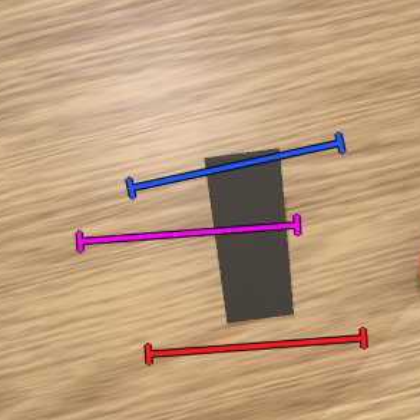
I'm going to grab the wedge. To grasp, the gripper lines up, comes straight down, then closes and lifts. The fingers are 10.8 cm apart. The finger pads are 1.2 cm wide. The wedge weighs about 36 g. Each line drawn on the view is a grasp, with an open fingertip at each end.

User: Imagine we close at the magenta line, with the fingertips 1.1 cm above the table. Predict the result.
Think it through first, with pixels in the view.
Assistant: Open fingertips: [79, 241] and [297, 225]
Way in: clear.
The fingers overlap it by 0.8 cm from their tips.
Width at the pads: 3.4 cm
Once gripped, the pads press on it head-on.
Weight: about 36 g
Center of mass: [248, 222], 0.4 cm horizontally from the middle of where it's gripped
The pads can hold that.
Answer: It's held firmly, and lifts cleanly.
